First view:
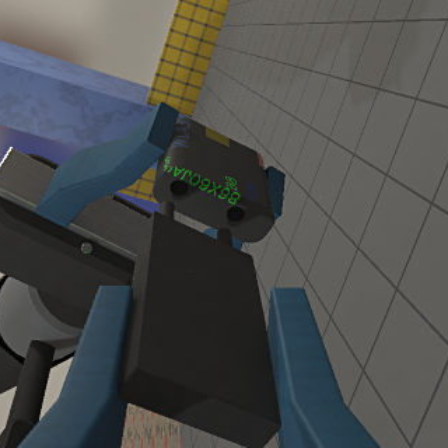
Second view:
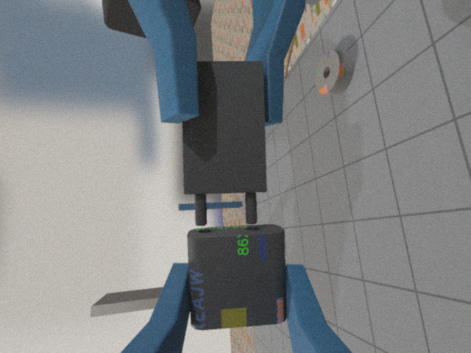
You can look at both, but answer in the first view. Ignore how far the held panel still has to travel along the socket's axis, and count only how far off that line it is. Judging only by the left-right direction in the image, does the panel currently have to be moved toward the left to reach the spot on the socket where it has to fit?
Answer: No

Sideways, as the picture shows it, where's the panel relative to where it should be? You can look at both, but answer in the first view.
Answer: Too far left

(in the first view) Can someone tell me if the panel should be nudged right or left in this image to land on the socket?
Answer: It should be nudged right.

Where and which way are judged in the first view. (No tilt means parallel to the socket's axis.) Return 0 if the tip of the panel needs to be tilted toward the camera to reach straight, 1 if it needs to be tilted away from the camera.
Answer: 0

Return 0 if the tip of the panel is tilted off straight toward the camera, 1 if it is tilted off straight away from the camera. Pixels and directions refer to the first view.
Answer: 1

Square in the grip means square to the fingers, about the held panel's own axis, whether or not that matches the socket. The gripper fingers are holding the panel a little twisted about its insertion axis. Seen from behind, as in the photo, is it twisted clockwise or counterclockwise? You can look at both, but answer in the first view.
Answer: Clockwise

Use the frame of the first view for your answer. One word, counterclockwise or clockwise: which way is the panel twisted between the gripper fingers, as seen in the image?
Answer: clockwise

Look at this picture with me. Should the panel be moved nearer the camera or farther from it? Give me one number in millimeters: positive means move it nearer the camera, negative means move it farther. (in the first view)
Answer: +4.6 mm

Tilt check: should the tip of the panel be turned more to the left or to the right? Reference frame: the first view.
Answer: right
